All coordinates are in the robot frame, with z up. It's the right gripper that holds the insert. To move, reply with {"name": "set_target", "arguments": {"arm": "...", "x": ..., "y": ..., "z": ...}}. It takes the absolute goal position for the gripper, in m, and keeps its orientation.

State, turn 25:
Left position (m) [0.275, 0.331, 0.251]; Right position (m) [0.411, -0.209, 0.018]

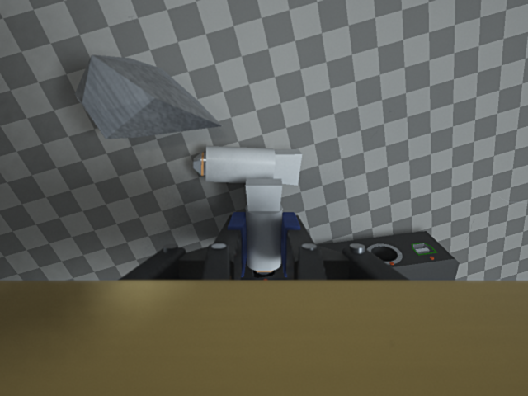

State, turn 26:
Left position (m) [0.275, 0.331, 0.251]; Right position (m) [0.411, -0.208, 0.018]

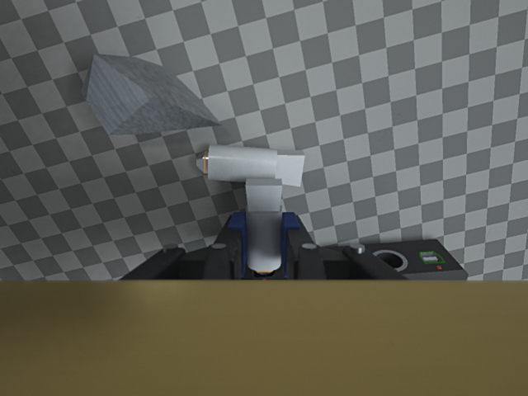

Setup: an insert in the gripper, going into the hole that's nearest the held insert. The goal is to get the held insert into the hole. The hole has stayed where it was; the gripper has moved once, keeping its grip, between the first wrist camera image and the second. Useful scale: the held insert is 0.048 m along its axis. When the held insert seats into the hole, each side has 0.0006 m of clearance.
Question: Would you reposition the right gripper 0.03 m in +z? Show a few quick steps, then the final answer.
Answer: Now at [0.411, -0.208, 0.018]
Move by [0.000, 0.000, 0.030]
x: 0.411 + 0.000 = 0.411
y: -0.208 + 0.000 = -0.208
z: 0.018 + 0.030 = 0.048
So: {"name": "set_target", "arguments": {"arm": "right", "x": 0.411, "y": -0.208, "z": 0.048}}
